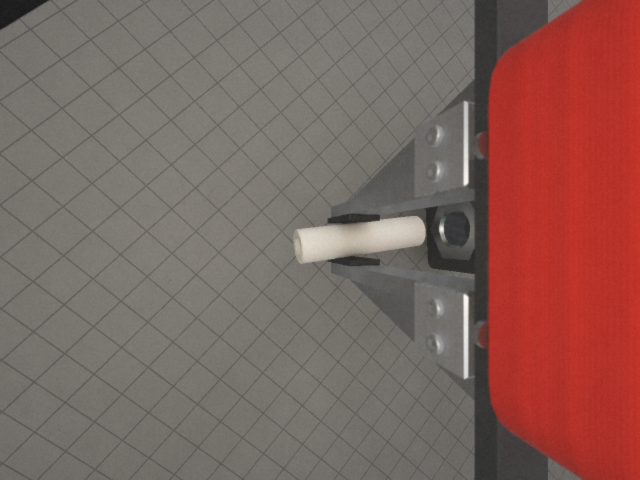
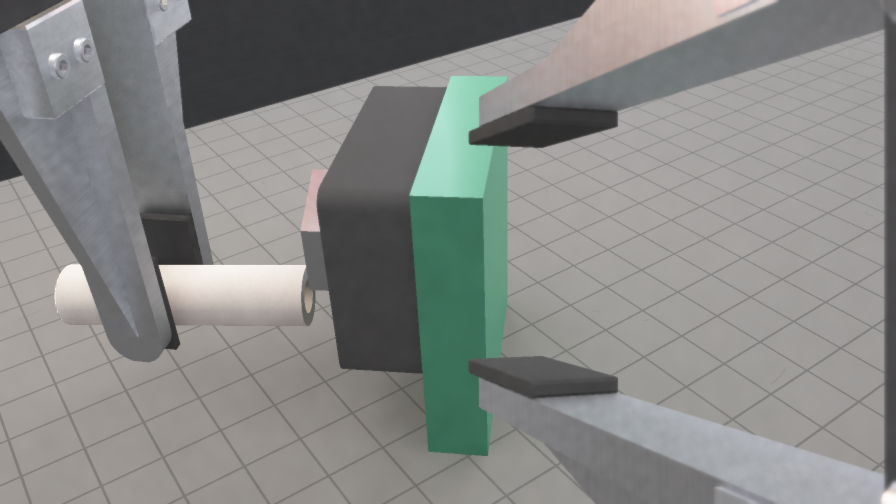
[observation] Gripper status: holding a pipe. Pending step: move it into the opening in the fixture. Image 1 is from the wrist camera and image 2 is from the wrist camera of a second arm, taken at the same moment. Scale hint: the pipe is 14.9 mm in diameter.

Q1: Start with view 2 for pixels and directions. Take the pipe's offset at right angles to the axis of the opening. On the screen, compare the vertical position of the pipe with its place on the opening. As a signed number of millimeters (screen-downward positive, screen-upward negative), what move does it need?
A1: -15.9 mm
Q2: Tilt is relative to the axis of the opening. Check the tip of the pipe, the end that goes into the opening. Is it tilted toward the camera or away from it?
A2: Away from it
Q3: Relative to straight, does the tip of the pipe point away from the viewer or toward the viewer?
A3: away
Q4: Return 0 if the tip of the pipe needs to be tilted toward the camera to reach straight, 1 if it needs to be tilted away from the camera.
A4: 0
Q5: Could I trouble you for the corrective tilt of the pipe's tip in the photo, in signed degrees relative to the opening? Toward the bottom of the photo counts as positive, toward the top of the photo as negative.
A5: +2°
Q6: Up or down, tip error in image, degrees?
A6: Up 2°
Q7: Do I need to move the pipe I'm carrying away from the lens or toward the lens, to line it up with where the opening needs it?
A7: I need to move it toward the lens.
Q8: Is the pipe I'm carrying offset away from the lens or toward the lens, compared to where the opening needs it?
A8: It's offset away from the lens.
